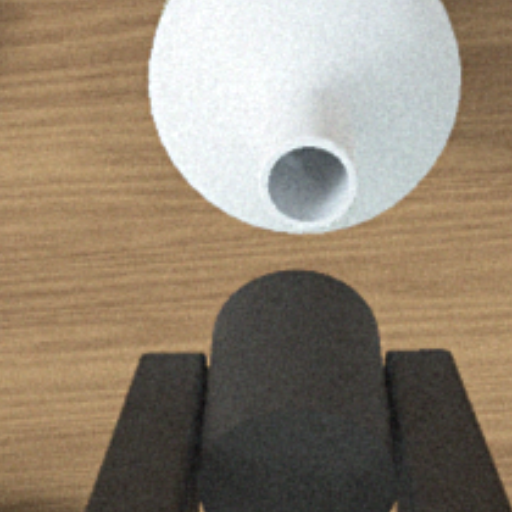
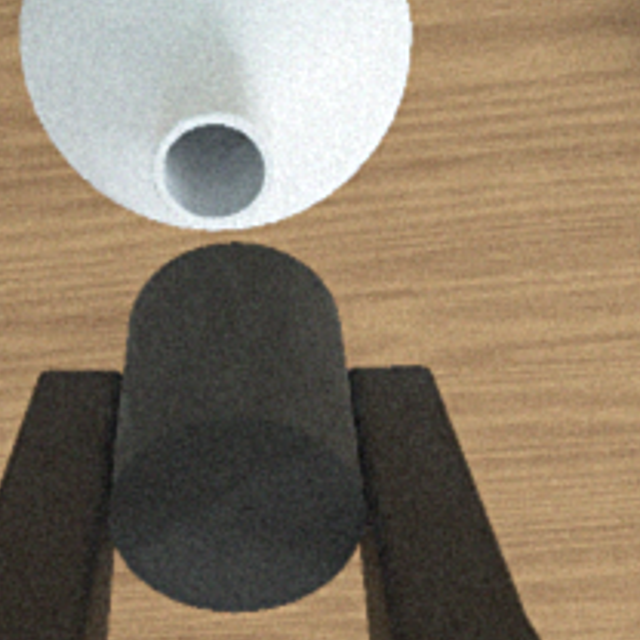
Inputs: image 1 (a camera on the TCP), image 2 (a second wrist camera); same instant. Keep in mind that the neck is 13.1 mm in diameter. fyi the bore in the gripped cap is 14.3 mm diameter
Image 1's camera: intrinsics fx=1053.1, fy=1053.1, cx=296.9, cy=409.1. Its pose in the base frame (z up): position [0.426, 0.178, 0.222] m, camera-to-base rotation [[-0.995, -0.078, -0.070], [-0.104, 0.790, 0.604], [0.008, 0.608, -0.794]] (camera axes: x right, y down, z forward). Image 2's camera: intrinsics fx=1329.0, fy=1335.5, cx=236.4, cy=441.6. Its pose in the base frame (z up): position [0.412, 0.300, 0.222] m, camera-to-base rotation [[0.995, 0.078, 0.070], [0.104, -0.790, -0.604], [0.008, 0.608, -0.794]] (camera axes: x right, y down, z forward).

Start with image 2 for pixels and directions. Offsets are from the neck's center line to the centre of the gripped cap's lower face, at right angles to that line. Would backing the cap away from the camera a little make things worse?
No
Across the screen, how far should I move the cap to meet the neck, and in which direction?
2 mm to the left
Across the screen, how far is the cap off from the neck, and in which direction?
2 mm to the right
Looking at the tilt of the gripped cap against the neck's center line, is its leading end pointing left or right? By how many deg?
0.0°
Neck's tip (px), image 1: (308, 185)
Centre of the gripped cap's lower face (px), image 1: (295, 341)
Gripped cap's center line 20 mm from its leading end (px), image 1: (297, 463)
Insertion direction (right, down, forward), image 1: [-0.01, -0.61, 0.79]
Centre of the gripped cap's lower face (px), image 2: (234, 334)
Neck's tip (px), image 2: (214, 172)
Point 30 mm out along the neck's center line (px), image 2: (212, 328)
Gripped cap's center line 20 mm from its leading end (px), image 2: (236, 488)
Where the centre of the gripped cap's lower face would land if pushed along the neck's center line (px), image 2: (232, 155)
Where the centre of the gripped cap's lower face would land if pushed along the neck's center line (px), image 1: (294, 198)
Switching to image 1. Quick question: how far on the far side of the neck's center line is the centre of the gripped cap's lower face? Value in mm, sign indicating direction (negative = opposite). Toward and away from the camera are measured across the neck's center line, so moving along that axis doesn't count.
+2
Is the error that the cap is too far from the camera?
Yes
